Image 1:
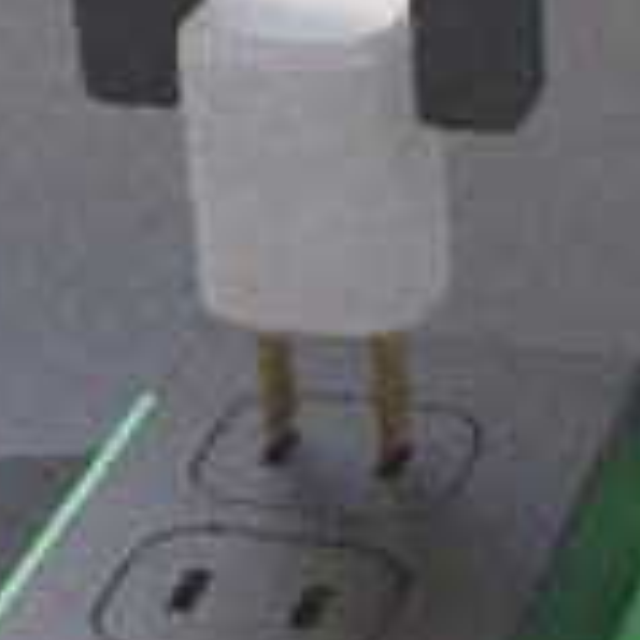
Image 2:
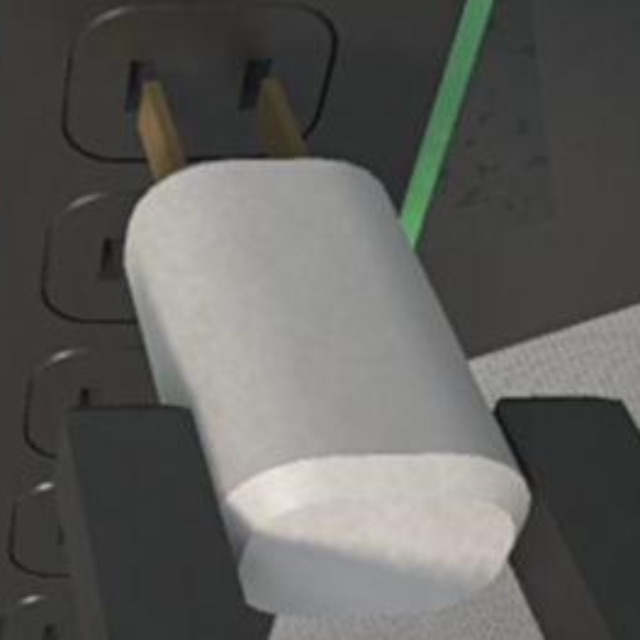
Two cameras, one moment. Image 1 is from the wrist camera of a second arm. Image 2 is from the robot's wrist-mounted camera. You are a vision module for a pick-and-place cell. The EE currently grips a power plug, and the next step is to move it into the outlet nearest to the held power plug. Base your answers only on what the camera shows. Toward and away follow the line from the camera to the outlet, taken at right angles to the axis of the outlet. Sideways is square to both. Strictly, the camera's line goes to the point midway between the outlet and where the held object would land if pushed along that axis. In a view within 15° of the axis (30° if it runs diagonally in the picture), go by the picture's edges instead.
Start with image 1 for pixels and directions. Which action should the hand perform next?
It's lined up and straight, so guide it straight in.
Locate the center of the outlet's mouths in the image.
[336, 454]
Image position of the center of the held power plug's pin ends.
[338, 435]
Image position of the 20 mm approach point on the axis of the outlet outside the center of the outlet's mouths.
[323, 287]
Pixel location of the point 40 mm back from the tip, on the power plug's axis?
[310, 94]
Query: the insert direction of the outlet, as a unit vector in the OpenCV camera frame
[0.11, 0.90, 0.41]
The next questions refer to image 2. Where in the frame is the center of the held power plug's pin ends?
[205, 99]
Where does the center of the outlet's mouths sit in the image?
[197, 85]
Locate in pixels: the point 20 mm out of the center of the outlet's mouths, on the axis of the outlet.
[250, 231]
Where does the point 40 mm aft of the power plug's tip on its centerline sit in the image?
[331, 442]
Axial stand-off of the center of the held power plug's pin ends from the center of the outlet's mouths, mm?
2 mm
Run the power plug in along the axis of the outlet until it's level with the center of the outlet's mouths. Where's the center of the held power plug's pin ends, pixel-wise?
[200, 84]
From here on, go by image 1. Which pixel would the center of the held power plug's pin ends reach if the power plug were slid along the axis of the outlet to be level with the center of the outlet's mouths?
[340, 453]
